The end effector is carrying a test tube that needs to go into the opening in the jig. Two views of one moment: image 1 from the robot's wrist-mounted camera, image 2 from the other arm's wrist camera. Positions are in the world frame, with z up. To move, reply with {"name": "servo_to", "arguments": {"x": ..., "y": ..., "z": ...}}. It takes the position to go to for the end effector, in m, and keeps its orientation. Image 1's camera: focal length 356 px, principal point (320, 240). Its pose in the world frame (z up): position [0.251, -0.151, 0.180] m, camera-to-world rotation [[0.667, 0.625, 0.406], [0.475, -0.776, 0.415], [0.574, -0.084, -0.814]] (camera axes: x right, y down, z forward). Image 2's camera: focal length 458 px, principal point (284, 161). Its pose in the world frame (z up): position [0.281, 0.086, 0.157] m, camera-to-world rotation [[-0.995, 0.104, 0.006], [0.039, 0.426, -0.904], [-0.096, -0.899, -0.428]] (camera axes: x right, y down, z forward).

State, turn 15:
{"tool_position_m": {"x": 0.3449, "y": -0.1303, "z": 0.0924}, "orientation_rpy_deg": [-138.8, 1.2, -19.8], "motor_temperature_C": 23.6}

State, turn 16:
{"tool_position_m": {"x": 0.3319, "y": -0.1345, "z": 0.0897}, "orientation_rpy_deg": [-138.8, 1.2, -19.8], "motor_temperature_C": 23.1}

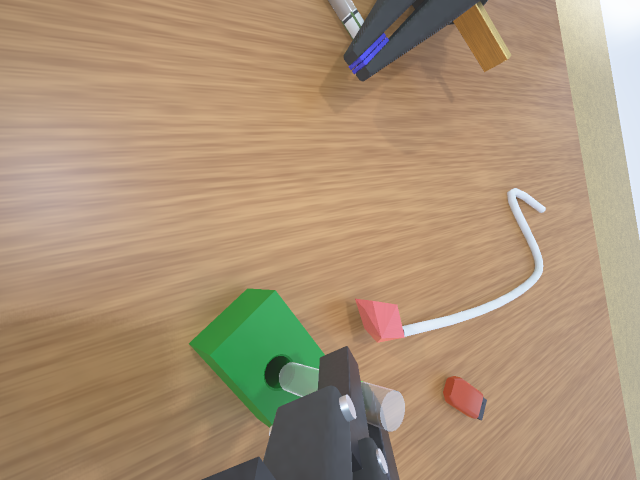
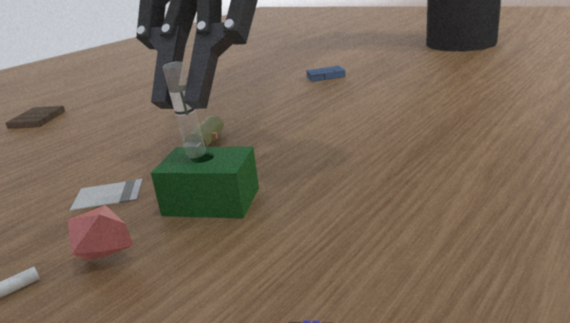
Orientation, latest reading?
[-138.8, 1.2, -19.8]
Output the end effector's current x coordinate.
0.3319
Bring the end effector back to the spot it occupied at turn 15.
{"name": "servo_to", "arguments": {"x": 0.3449, "y": -0.1303, "z": 0.0924}}
